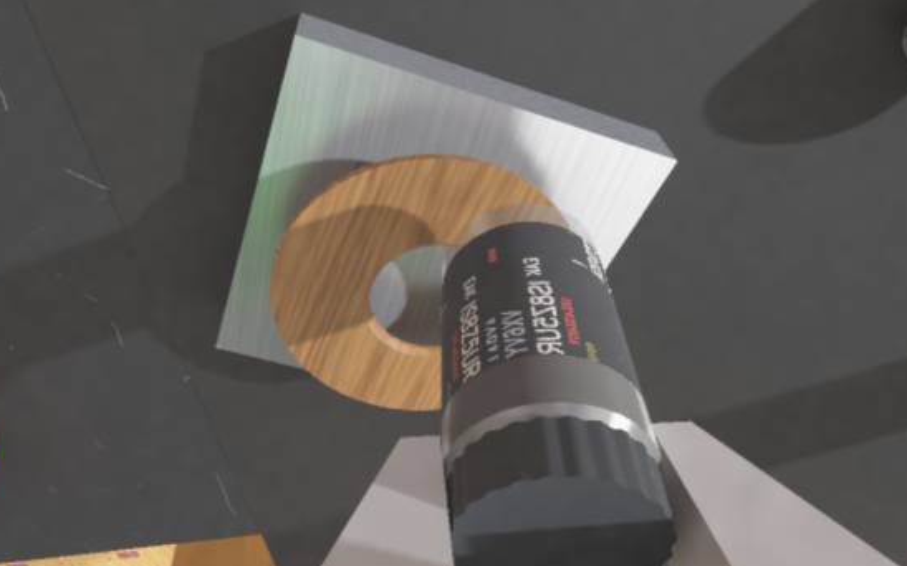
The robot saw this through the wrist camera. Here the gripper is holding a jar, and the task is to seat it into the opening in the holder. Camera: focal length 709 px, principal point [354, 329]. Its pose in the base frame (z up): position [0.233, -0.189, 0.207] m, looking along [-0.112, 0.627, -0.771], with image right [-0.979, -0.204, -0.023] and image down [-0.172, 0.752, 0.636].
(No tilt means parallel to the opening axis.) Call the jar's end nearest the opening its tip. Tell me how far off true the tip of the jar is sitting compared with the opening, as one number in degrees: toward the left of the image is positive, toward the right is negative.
-4°
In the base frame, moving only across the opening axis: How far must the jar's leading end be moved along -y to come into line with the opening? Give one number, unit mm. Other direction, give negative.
-31.5
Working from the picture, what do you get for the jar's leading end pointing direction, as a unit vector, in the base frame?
[-0.07, -0.02, -1.00]
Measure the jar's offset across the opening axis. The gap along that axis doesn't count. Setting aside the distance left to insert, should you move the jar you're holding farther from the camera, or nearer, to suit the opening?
Farther
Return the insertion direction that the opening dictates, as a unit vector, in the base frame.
[0.00, 0.00, -1.00]
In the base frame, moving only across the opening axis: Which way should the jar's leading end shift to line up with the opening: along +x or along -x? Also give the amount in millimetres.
+x, 11.1 mm
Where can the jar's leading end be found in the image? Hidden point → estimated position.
[518, 266]
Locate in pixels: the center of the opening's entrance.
[434, 303]
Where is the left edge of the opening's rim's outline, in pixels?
[371, 315]
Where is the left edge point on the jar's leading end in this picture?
[450, 275]
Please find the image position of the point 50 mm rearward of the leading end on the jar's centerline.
[539, 412]
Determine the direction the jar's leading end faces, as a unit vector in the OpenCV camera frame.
[0.09, -0.64, 0.77]
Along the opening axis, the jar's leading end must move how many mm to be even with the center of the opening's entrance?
21.7 mm
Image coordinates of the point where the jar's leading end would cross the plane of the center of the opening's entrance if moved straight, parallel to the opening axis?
[506, 220]
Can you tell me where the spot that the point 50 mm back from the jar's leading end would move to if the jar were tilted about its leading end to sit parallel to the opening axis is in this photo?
[558, 412]
